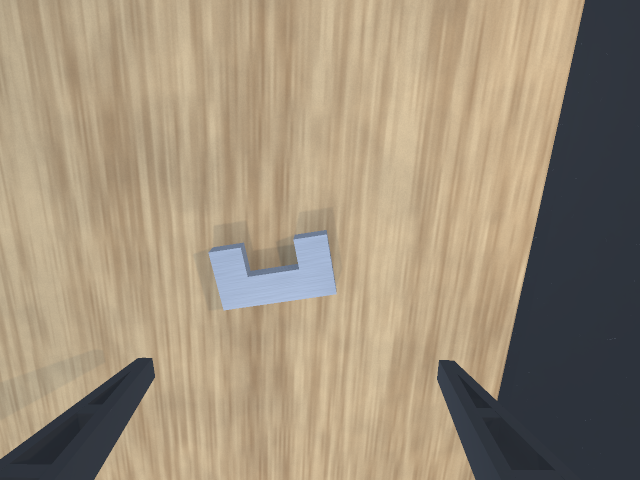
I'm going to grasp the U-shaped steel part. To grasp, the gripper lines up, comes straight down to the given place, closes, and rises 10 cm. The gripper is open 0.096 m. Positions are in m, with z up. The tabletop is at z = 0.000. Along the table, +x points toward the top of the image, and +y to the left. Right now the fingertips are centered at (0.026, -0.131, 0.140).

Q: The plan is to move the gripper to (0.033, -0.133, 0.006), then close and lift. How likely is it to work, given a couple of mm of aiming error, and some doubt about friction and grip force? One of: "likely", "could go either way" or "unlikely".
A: could go either way

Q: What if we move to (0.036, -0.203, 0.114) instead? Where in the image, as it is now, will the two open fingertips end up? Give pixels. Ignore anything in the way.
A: (360, 306) and (607, 307)
